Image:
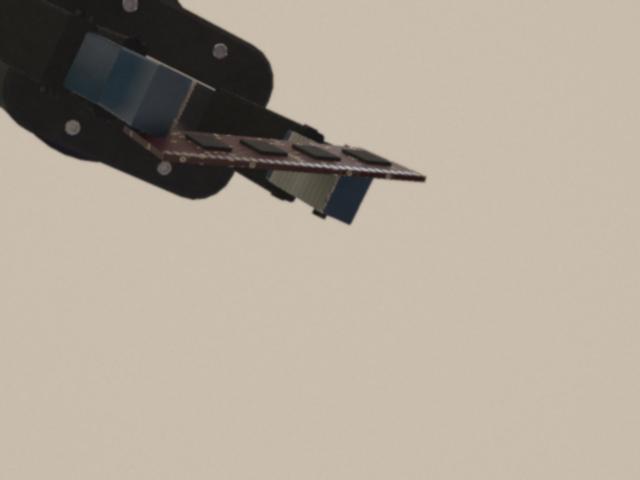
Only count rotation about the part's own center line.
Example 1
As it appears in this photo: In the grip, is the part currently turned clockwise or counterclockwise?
counterclockwise
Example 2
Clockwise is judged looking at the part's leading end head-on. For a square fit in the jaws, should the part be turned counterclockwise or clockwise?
clockwise
